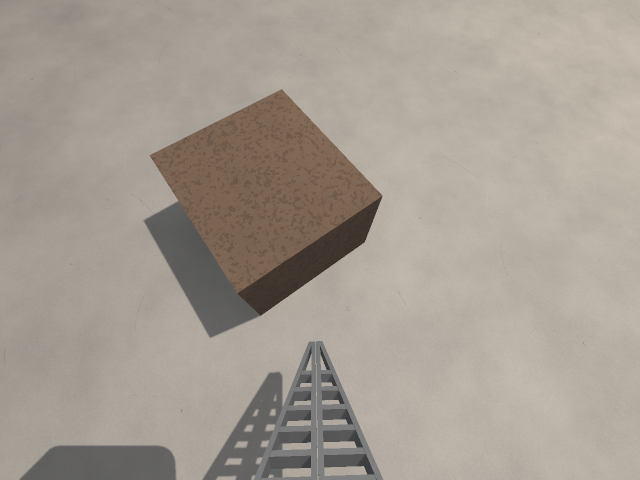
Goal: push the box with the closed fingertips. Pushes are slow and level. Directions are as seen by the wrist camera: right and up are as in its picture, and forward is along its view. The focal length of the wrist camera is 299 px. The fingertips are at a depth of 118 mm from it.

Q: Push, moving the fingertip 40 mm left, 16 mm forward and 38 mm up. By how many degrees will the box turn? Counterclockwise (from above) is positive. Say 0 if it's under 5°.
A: -19

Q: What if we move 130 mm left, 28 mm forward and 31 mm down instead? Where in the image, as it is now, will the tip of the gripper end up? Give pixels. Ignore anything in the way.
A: (50, 388)

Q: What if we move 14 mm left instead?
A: (281, 344)
